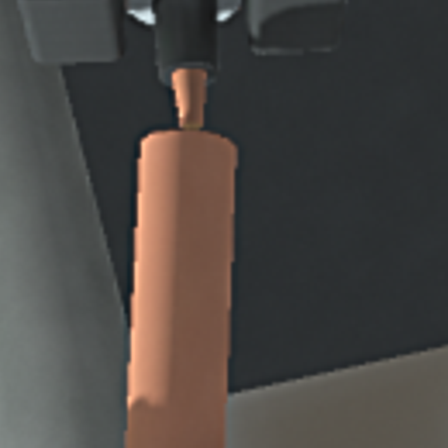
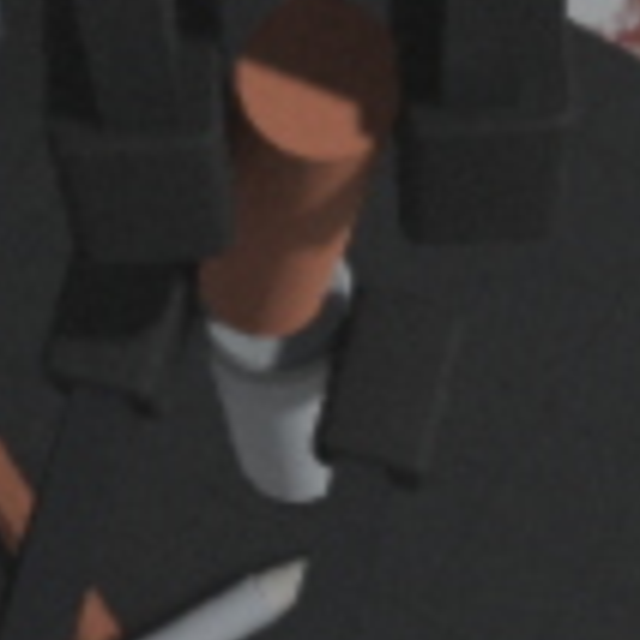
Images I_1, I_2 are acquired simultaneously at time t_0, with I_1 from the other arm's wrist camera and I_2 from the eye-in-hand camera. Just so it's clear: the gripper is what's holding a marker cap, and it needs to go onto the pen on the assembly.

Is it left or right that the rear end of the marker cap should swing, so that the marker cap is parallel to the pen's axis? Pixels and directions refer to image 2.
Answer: left

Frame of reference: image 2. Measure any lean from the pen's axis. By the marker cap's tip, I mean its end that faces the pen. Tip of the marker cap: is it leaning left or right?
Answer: Left.

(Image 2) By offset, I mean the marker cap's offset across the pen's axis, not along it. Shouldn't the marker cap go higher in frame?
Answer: Yes

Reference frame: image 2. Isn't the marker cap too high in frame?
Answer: No

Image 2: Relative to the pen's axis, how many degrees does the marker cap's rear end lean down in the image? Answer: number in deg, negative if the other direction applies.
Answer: -1
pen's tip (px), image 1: (192, 125)
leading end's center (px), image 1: (188, 145)
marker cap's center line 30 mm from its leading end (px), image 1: (176, 421)
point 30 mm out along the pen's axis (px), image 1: (207, 392)
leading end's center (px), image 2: (262, 278)
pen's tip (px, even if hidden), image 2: (266, 254)
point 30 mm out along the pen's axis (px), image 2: (252, 156)
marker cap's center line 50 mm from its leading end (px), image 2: (318, 87)
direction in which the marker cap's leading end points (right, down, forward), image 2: [-0.10, 0.08, 0.99]
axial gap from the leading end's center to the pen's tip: 3.3 mm
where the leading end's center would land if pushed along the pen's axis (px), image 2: (264, 287)
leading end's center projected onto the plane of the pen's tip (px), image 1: (186, 116)

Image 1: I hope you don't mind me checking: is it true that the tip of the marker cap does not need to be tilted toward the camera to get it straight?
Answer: Yes

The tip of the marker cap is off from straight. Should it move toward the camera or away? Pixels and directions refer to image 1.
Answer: away
